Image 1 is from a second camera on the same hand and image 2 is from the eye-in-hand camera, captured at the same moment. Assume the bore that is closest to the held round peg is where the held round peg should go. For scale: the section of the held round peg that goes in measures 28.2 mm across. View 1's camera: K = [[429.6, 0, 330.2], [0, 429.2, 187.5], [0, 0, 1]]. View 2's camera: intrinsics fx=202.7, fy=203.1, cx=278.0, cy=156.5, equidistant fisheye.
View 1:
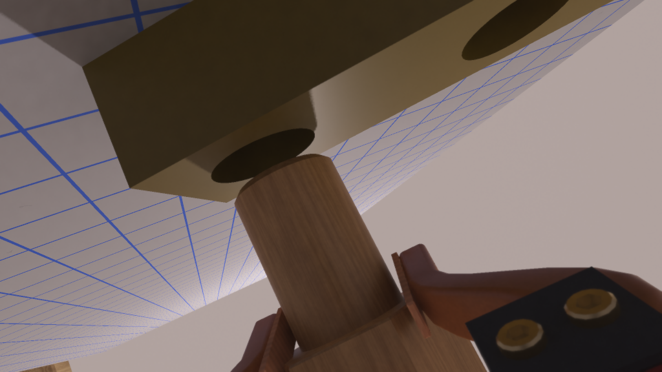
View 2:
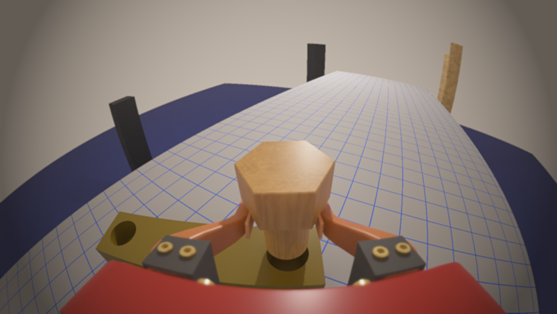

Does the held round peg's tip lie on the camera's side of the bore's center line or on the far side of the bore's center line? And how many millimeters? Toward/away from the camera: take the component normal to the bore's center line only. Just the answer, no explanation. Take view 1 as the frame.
Far side, 4.4 mm
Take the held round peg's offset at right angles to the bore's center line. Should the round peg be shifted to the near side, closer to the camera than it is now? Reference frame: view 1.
Yes
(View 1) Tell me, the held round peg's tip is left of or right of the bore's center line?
Right
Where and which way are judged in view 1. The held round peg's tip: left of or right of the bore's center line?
Right
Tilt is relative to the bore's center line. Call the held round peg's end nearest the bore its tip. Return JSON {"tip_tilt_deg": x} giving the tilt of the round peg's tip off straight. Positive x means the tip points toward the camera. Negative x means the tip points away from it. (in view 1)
{"tip_tilt_deg": -1.8}
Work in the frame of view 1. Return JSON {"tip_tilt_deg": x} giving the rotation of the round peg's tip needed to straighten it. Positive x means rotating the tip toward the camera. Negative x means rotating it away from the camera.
{"tip_tilt_deg": 1.8}
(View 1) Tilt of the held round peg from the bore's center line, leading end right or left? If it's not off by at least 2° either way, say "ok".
ok
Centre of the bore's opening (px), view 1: [264, 157]
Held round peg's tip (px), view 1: [281, 177]
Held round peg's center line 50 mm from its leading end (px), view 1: [368, 355]
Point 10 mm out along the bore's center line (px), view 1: [280, 191]
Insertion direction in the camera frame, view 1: [-0.43, -0.89, 0.17]
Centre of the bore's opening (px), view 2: [287, 252]
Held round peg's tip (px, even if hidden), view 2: [286, 242]
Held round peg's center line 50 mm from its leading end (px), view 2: [285, 187]
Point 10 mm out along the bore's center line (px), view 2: [287, 244]
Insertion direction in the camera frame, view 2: [0.02, 0.85, 0.52]
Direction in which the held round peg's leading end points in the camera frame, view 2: [0.04, 0.84, 0.54]
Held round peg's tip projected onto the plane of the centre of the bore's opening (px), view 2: [286, 247]
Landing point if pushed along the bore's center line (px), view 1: [272, 159]
